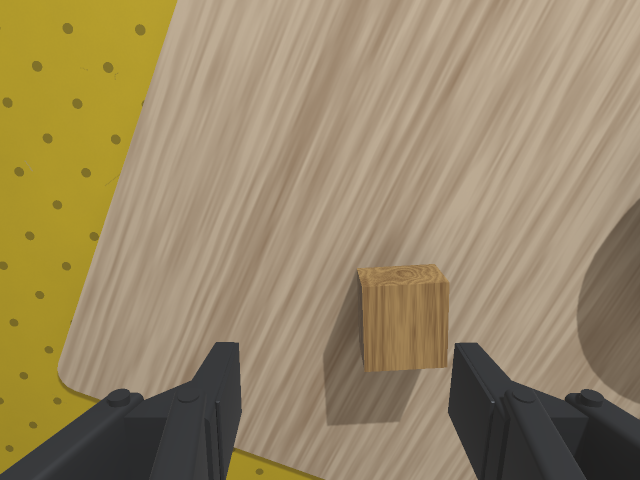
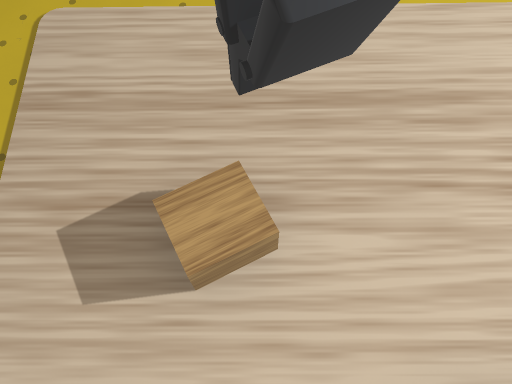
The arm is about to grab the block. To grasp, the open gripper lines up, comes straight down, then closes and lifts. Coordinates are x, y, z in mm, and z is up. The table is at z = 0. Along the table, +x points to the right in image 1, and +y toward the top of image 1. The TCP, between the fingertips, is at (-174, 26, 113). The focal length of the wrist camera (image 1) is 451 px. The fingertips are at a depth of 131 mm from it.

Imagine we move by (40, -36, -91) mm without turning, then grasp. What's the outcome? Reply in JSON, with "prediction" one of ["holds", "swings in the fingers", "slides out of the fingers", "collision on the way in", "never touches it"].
{"prediction": "holds"}

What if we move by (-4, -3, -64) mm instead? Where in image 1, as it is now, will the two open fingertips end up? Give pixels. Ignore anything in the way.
(254, 299) and (397, 300)

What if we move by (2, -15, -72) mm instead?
(271, 317) and (406, 318)

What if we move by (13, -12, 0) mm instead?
(286, 412) and (491, 412)

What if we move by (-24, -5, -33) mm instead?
(189, 340) and (358, 340)
